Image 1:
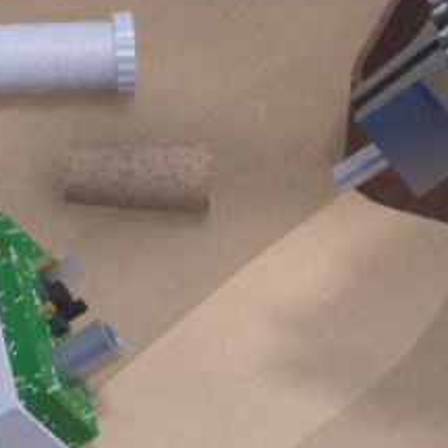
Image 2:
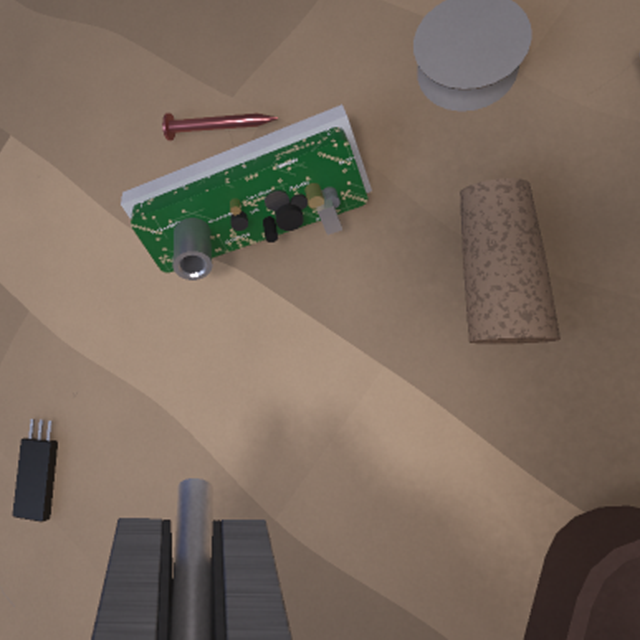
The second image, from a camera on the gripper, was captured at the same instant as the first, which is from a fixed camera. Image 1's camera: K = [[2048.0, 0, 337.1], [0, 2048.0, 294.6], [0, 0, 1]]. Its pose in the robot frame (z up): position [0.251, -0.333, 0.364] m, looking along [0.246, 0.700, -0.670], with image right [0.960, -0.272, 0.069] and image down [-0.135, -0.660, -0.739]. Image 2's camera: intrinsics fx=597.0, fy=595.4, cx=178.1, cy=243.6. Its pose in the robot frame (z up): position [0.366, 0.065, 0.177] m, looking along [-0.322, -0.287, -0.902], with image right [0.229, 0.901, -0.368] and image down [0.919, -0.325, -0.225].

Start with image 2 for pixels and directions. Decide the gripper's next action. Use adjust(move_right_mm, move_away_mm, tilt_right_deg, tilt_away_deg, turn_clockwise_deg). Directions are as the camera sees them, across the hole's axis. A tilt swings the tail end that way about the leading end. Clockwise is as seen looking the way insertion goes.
adjust(0.0, 3.2, 2, 1, 0)
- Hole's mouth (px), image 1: (112, 336)
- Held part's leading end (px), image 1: (339, 180)
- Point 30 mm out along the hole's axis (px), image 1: (217, 271)
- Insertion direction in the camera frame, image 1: [-0.84, 0.52, 0.16]
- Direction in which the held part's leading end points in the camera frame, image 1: [-0.83, 0.52, 0.20]
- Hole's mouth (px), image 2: (192, 266)
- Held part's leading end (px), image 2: (195, 487)
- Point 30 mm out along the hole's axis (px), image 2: (193, 349)
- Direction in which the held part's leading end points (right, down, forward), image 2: [0.05, -0.63, 0.78]
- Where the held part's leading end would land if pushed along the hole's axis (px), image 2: (192, 257)
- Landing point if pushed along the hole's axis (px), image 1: (105, 326)
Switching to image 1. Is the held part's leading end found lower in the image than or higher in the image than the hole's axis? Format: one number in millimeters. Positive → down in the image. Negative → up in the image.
-3
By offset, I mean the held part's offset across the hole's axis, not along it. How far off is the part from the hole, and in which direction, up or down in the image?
3 mm up
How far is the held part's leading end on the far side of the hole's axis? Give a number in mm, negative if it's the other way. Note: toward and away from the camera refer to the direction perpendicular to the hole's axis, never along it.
-1
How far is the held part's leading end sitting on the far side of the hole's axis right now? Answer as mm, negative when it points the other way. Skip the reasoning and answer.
-1
